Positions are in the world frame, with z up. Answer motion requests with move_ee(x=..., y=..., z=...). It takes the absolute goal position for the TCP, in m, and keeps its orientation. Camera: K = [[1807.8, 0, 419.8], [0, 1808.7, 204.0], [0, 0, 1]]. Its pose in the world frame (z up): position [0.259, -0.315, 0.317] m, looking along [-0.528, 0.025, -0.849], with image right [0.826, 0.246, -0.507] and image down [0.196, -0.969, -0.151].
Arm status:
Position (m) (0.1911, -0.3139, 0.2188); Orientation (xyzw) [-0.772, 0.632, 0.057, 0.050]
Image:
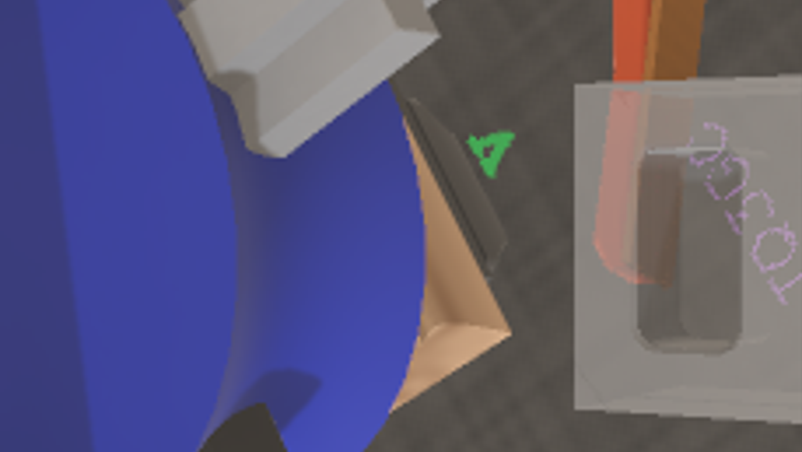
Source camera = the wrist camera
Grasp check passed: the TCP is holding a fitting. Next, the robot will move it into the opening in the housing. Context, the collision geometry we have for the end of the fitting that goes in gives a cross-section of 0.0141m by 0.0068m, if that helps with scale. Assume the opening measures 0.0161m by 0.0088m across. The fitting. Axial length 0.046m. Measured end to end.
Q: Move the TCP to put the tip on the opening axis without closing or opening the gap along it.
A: move_ee(x=0.2018, y=-0.3154, z=0.2183)
